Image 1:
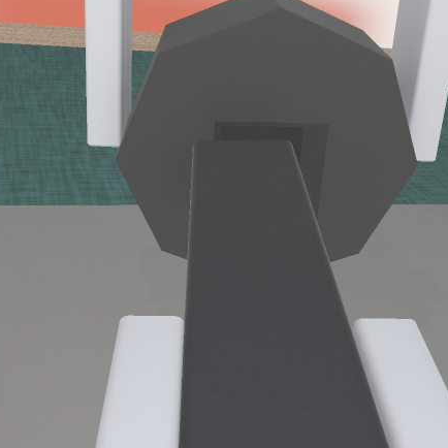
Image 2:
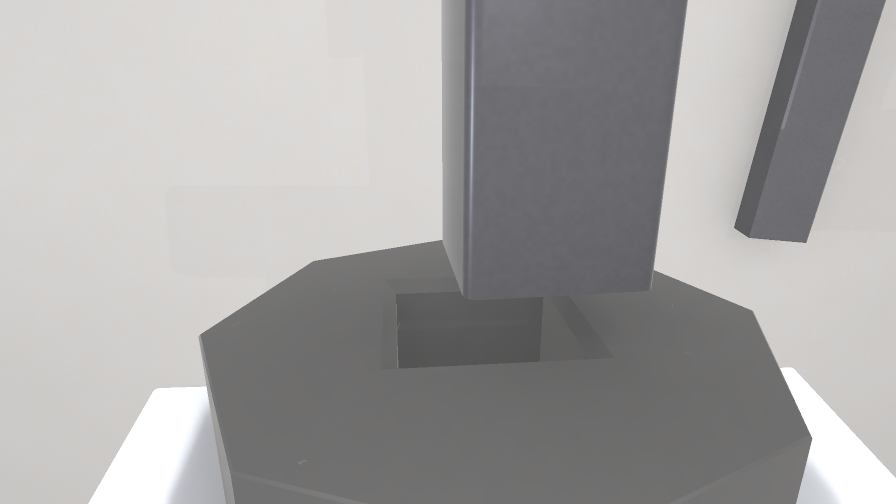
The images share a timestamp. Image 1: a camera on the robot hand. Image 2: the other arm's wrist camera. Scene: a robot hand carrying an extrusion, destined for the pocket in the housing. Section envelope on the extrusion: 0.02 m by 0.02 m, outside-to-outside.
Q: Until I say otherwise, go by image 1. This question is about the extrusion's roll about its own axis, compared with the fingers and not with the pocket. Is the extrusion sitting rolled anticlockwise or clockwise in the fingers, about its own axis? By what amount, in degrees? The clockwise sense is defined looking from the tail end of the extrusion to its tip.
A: Anticlockwise, 2°
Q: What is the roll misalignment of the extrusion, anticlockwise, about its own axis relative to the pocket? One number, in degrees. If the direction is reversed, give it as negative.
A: 2
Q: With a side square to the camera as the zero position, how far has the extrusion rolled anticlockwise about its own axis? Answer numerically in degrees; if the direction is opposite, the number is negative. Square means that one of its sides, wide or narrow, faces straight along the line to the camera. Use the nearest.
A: -7
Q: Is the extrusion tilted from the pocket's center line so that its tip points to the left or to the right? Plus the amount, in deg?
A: 0°
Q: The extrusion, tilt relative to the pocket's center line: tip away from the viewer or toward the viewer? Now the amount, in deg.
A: 0°
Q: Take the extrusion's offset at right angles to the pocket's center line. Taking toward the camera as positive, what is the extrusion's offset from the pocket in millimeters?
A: 1.9 mm
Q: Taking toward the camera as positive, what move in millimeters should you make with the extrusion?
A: -1.9 mm
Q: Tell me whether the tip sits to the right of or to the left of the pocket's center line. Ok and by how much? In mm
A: Left, 5.9 mm
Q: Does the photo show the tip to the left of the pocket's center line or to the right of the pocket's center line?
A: Left
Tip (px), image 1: (241,184)
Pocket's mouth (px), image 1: (268,173)
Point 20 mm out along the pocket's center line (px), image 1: (278,221)
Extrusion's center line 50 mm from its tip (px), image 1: (262,361)
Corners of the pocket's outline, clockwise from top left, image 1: (222,128), (321,130), (310,215), (218,214)
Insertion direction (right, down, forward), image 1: [-0.02, -0.47, 0.88]
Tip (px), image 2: (535,261)
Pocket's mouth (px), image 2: (482,312)
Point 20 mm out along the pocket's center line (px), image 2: (485,147)
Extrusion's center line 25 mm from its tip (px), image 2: (547,33)
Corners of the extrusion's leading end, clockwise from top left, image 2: (441,238), (587,232), (656,290), (464,300)
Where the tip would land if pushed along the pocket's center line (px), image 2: (533,313)
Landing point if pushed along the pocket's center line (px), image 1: (240,170)
